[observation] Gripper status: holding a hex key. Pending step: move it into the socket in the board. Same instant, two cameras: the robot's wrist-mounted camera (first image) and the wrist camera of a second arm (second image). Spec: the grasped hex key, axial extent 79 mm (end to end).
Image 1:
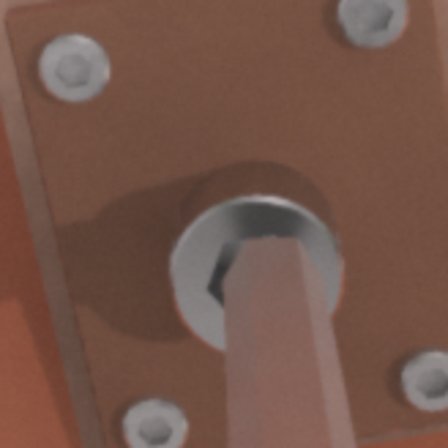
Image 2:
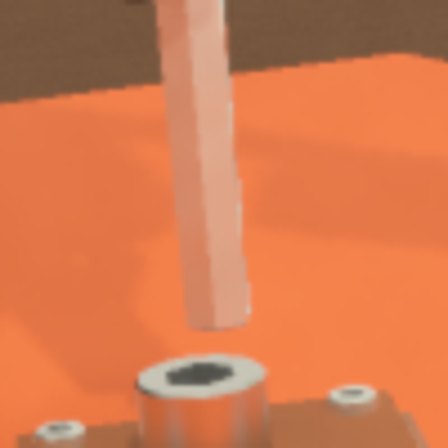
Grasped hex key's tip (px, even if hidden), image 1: [272, 276]
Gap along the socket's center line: 6.5 mm

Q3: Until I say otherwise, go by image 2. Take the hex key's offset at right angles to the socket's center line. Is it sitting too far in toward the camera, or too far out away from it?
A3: Too far in toward the camera

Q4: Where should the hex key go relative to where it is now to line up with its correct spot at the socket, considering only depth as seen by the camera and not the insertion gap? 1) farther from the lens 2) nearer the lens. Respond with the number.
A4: 1

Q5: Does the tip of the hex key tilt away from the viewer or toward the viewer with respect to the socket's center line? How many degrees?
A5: Away, 1°
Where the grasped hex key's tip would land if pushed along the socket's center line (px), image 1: [270, 249]

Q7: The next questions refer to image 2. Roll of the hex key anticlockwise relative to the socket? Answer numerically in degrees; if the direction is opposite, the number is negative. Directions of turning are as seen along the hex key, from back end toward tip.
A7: -9

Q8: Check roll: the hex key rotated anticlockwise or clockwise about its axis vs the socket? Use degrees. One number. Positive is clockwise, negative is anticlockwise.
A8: +9
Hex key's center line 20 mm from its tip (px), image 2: [203, 155]
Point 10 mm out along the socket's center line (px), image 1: [259, 325]
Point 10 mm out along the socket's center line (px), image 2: [192, 292]

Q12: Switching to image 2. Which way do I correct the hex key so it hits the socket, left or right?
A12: left

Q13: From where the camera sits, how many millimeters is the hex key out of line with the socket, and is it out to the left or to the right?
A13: 2.8 mm, to the right
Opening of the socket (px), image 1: [257, 280]
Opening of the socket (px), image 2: [199, 374]
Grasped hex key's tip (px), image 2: [218, 322]
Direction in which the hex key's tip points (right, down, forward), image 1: [-0.02, -0.31, 0.95]
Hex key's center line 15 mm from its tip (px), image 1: [280, 349]
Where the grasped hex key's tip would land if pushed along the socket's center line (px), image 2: [223, 375]
